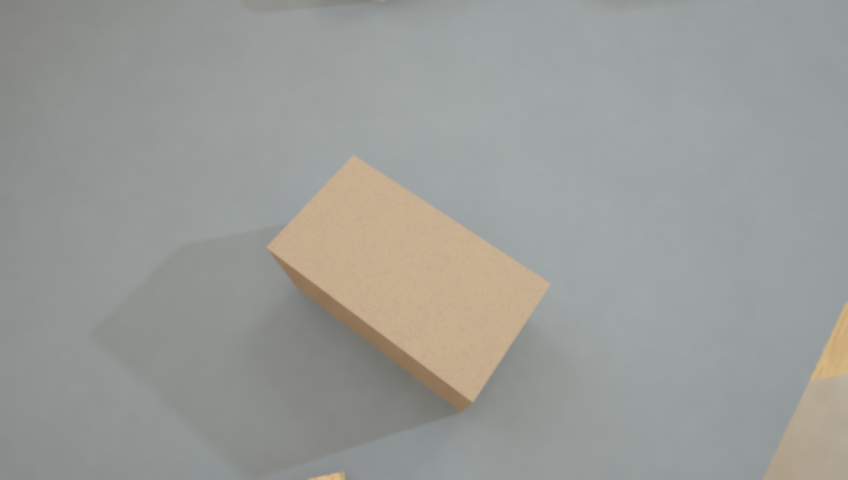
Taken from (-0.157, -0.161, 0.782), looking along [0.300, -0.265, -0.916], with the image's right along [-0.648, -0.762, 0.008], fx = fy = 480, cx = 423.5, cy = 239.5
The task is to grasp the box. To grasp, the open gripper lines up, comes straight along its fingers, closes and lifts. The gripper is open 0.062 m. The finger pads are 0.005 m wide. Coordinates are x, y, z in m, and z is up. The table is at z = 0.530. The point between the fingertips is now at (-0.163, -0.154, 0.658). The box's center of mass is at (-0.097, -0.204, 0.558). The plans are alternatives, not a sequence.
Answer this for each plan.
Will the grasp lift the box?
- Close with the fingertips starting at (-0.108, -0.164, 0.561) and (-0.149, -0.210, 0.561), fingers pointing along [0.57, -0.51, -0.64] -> No
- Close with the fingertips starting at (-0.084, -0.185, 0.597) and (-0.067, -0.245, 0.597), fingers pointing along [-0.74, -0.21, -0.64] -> No
